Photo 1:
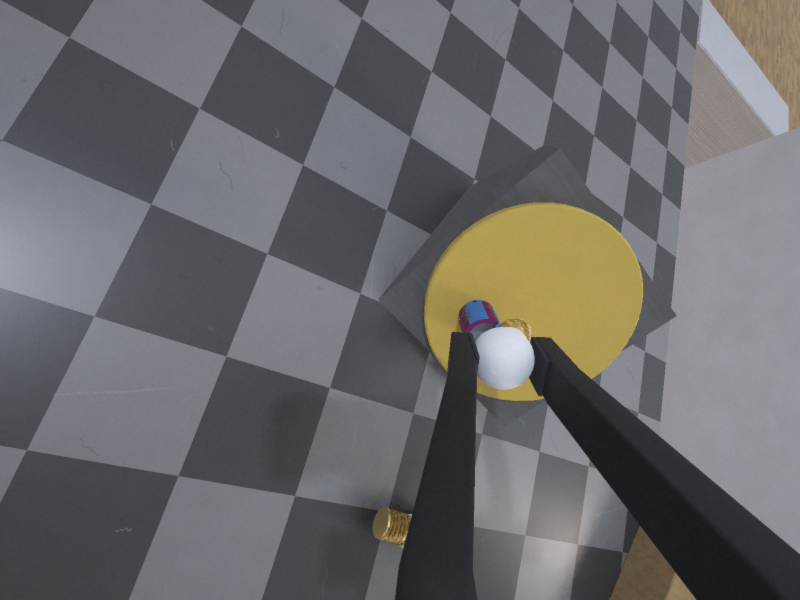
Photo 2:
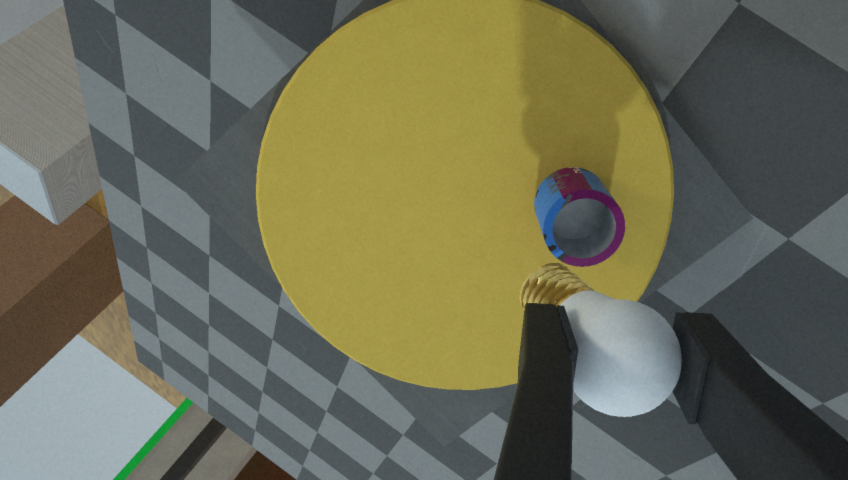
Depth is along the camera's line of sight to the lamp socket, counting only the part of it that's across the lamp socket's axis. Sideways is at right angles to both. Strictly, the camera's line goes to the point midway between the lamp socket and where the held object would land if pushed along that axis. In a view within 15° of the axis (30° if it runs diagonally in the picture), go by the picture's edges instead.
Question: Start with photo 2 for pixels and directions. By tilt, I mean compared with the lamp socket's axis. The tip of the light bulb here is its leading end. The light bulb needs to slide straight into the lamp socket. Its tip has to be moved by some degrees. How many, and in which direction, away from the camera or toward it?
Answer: 16 degrees, away from the camera.
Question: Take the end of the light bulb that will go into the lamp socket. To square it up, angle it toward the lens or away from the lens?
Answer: Away from the lens
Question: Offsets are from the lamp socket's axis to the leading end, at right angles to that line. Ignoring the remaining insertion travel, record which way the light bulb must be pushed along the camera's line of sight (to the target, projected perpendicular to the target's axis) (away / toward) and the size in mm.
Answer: Toward, 4.5 mm
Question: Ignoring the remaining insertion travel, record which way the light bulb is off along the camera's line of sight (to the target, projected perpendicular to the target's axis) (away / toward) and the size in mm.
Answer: Away, 4.5 mm
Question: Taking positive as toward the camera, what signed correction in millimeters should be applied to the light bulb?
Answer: +4.5 mm
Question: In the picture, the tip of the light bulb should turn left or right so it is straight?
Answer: right
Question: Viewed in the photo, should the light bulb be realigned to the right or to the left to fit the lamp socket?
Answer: Right
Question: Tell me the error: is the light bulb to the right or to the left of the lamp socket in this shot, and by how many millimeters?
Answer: To the left, 11.3 millimeters
